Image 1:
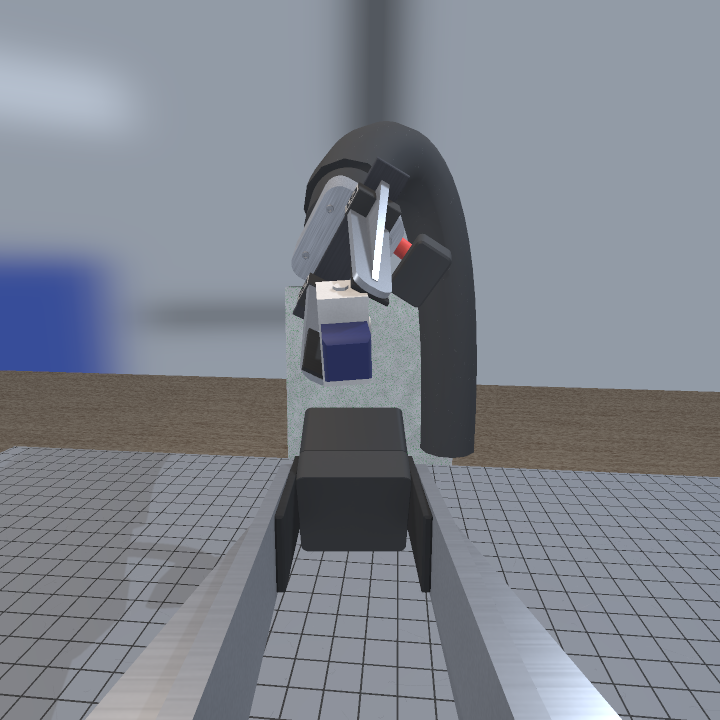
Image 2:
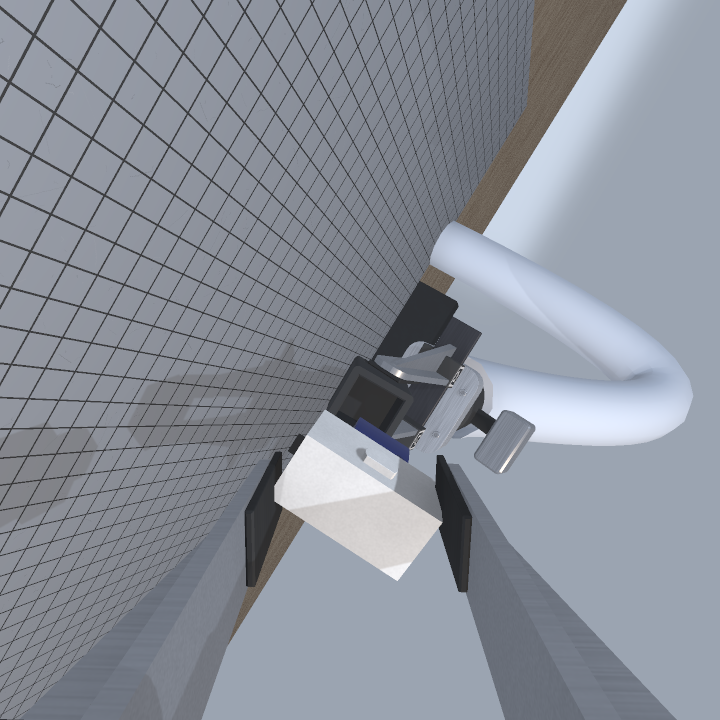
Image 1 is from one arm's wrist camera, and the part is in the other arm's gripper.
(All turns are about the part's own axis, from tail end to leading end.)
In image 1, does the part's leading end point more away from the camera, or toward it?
toward
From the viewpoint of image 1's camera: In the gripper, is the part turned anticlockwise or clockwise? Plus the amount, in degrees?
31 deg anticlockwise
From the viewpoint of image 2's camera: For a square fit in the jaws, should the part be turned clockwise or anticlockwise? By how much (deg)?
31 deg anticlockwise
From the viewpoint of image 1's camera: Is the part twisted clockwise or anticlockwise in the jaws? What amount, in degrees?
31 deg anticlockwise
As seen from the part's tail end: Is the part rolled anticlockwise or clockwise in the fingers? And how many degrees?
31 deg clockwise
